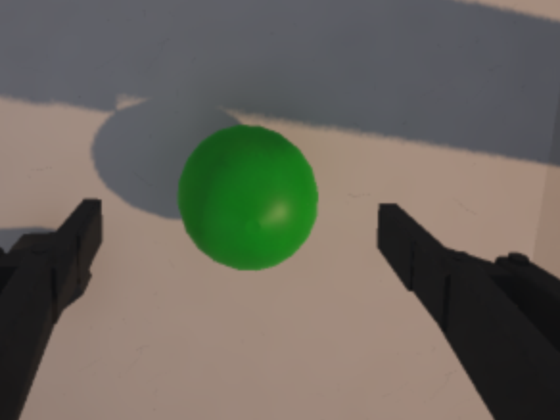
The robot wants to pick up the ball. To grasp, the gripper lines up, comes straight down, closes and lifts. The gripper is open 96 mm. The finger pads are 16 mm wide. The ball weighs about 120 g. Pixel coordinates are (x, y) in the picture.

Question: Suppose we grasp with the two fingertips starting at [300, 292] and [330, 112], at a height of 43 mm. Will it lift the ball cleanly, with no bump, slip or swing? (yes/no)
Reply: no
